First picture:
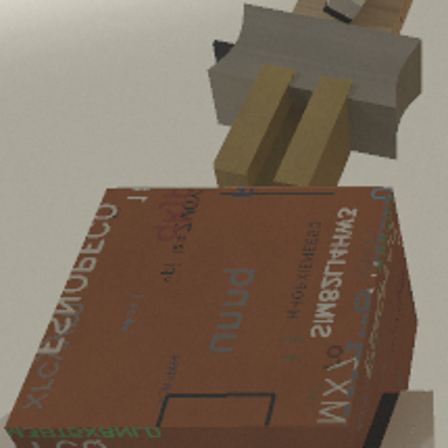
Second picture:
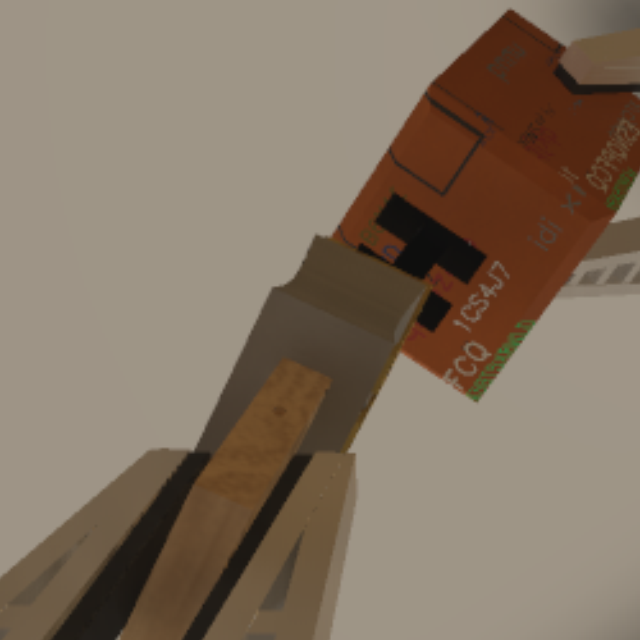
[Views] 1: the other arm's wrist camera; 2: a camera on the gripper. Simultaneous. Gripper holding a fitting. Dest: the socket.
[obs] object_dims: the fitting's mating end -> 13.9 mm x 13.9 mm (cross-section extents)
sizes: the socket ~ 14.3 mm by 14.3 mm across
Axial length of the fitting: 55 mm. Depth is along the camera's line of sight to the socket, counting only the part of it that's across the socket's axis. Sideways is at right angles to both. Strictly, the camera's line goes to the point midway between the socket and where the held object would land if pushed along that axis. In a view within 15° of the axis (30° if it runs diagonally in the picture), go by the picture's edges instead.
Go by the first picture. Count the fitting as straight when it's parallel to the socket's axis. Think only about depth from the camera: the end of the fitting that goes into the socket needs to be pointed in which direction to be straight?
Toward the camera

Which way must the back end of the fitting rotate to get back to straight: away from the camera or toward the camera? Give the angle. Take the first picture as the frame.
Away from the camera, 7°

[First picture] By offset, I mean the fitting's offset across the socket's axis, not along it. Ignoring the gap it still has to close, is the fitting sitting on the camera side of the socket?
No

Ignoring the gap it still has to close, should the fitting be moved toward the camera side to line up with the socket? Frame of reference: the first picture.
Yes

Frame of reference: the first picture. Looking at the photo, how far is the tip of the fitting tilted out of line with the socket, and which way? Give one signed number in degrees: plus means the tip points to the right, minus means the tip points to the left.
-7°

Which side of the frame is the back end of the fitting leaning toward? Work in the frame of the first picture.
Right

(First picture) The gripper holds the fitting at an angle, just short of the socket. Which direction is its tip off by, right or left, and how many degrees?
Left, 7 degrees
